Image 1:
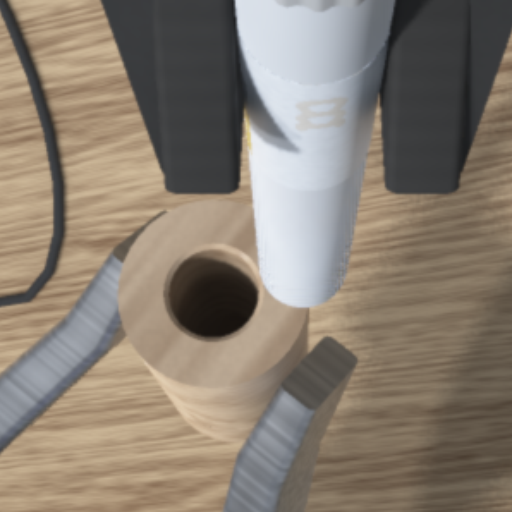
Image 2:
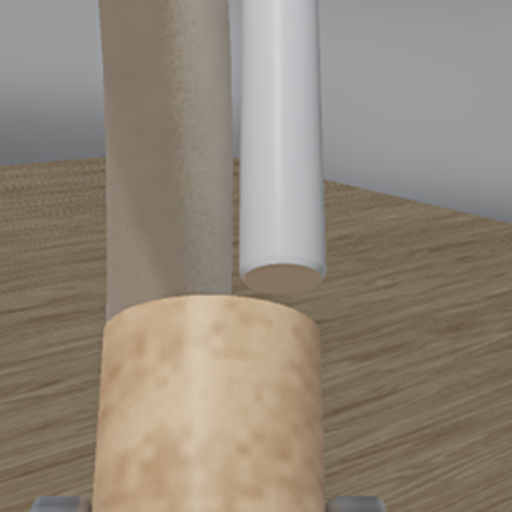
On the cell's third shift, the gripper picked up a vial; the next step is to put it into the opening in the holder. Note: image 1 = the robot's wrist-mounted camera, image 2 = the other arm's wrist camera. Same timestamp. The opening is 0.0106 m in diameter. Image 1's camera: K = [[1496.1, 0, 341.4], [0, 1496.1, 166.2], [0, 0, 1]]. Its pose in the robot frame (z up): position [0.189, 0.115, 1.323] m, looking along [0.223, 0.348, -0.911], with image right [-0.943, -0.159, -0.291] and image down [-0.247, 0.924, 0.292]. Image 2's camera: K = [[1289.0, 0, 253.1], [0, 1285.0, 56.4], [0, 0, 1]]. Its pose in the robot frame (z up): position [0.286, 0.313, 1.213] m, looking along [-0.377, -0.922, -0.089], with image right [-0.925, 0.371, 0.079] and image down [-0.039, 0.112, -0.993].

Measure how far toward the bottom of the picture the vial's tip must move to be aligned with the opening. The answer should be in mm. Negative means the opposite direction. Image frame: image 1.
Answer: 1.2
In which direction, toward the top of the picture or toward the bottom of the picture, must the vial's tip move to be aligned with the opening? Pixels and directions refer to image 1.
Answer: down
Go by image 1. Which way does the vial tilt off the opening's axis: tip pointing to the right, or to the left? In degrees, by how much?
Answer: 1 deg left
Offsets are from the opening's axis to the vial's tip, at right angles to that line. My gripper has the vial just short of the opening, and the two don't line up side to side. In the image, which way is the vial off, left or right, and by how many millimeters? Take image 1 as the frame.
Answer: Right, 10.5 mm
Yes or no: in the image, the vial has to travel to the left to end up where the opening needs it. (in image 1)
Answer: Yes
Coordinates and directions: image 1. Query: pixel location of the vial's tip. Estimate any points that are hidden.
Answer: (303,265)
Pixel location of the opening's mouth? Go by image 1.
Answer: (213,292)
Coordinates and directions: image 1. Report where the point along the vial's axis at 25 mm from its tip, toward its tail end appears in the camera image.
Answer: (305,209)
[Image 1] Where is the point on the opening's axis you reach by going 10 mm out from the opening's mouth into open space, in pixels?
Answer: (208,274)
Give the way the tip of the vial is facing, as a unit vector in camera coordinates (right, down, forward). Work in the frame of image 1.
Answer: [-0.03, 0.28, 0.96]
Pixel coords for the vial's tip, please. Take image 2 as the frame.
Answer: (282,279)
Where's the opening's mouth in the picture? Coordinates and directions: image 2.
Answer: (212,336)
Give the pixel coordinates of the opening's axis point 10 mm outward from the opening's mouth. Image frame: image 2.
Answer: (213,247)
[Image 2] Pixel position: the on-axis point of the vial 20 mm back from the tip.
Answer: (281,125)
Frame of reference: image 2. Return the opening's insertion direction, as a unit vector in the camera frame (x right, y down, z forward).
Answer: [0.00, 0.84, -0.54]
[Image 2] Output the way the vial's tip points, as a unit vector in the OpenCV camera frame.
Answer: [0.00, 0.84, -0.55]
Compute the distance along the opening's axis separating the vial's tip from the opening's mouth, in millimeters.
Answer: 9.4
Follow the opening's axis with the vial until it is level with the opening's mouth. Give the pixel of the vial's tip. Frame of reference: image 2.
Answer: (283,360)
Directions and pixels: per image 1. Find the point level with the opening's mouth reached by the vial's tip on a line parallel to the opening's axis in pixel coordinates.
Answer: (303,282)
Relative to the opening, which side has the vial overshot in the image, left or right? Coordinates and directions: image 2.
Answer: Right
